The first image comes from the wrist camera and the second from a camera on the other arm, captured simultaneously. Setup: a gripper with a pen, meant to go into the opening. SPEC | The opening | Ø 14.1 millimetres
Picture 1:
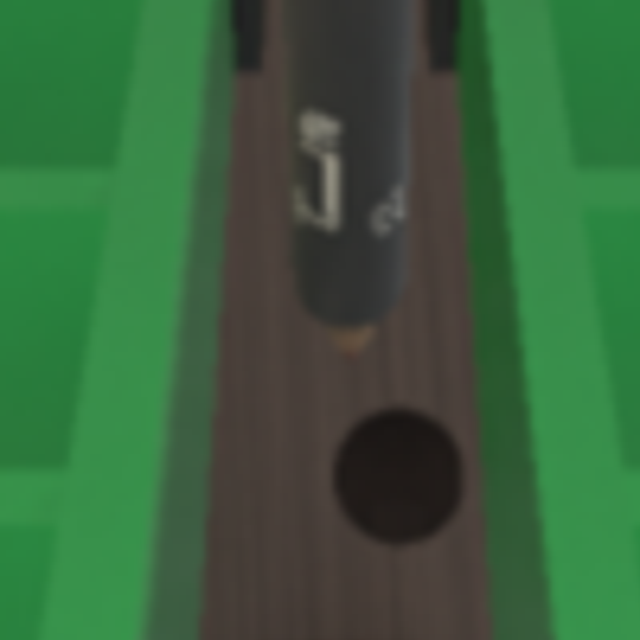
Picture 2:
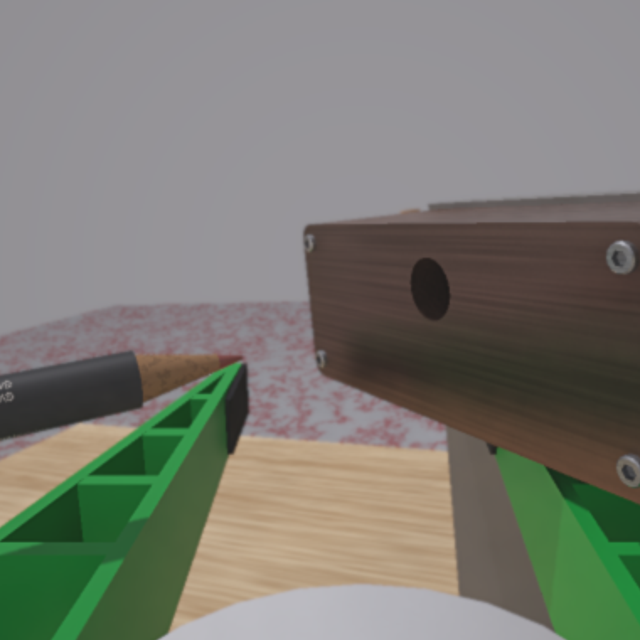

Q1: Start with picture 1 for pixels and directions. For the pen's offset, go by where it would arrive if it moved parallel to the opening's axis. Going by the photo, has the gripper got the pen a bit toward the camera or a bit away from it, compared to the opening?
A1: A bit toward the camera, 2.3 mm.

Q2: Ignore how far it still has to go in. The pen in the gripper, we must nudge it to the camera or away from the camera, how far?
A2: Away from the camera, 2.3 mm.

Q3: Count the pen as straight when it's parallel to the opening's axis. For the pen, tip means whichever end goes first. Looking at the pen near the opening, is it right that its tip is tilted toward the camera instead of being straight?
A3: Yes

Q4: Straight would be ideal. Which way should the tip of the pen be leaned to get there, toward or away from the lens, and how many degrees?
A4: Away from the lens, 3°

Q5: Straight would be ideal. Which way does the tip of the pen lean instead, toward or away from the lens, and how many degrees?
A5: Toward the lens, 3°

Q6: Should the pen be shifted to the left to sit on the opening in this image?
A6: No
